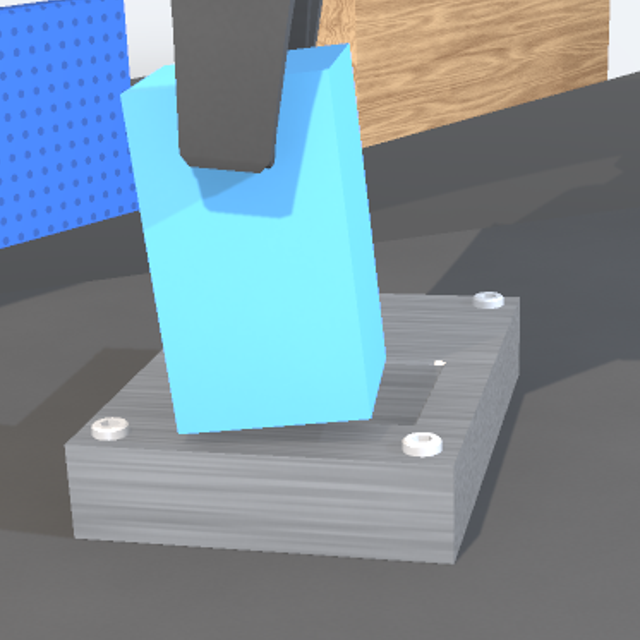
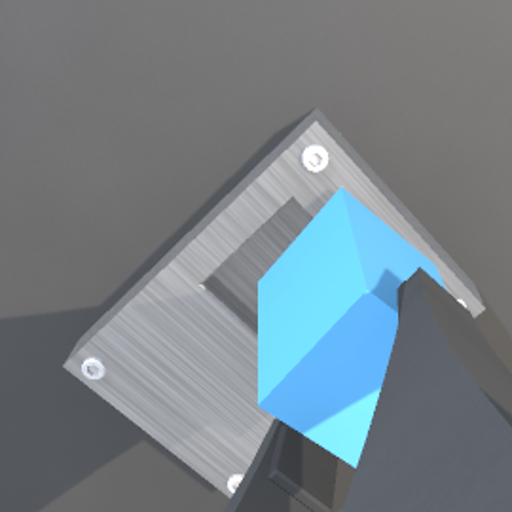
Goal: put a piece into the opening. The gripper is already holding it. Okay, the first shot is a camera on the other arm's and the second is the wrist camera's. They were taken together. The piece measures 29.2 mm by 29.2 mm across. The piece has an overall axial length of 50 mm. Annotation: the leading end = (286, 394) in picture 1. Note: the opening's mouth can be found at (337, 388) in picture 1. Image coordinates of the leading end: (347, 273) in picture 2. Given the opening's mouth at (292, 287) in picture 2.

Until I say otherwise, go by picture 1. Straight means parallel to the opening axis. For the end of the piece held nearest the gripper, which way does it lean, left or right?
left
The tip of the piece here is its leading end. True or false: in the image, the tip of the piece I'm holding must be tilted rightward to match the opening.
False
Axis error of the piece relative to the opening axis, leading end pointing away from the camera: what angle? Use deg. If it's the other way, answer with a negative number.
-1
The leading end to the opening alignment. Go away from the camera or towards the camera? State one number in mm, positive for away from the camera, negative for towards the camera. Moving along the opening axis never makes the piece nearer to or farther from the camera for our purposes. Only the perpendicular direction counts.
11.2
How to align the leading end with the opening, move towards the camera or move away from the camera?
Away
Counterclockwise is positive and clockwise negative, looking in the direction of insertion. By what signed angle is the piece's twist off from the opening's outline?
+6°
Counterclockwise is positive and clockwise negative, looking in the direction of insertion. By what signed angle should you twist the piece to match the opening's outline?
-6°
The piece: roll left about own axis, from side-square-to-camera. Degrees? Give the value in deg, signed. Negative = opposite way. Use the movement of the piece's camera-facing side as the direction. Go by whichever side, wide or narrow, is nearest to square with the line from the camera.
10
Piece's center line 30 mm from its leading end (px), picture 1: (260, 206)
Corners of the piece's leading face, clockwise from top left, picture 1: (213, 372), (386, 357), (370, 418), (178, 434)
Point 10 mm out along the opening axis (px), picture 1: (336, 329)
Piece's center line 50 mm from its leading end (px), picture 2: (372, 392)
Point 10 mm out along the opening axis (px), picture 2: (290, 304)
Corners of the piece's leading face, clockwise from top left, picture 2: (341, 186), (435, 265), (352, 350), (258, 282)
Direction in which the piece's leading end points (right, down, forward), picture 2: [-0.10, -0.55, 0.83]
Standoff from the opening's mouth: 3.3 mm
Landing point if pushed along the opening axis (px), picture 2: (346, 268)
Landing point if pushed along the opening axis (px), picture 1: (287, 413)
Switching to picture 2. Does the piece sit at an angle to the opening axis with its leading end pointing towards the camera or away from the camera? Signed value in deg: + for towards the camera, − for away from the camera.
4
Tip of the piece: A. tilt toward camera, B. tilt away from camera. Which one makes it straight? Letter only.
B
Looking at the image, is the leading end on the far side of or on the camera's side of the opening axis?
Camera's side
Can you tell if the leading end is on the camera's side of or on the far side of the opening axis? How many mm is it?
Camera's side, 5.1 mm
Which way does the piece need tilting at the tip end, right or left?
Right
